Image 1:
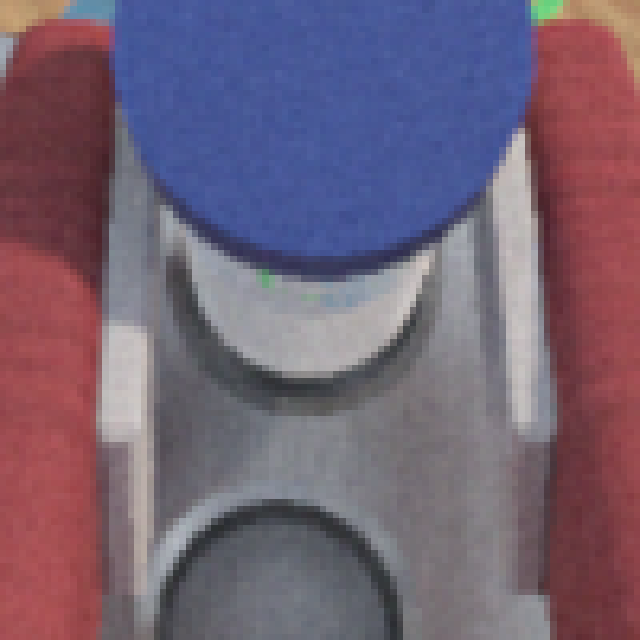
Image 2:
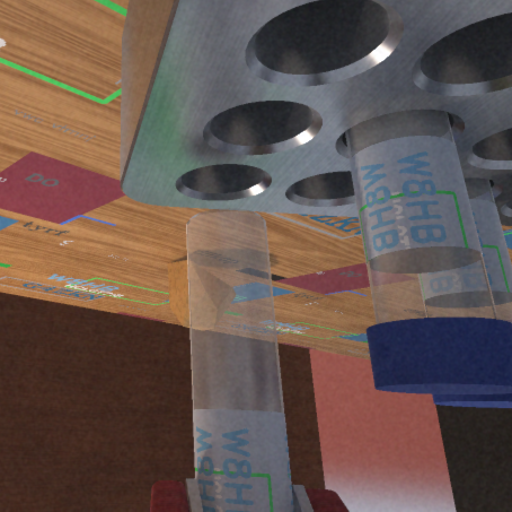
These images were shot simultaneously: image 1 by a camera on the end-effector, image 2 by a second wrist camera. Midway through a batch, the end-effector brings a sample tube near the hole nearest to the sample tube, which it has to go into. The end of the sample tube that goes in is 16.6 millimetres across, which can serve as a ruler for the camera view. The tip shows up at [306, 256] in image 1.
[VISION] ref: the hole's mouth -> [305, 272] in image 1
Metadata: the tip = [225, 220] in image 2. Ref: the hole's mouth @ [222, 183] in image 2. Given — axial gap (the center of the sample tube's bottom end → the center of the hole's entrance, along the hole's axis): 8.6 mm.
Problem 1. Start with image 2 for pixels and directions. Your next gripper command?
It's lined up and straight, so push it straight in.
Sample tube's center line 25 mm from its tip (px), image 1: [310, 204]
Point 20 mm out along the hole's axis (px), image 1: [308, 235]
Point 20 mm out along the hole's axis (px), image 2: [228, 272]
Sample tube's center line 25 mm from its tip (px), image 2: [233, 340]
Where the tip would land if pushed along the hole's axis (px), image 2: [222, 183]
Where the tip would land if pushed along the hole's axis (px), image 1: [305, 272]
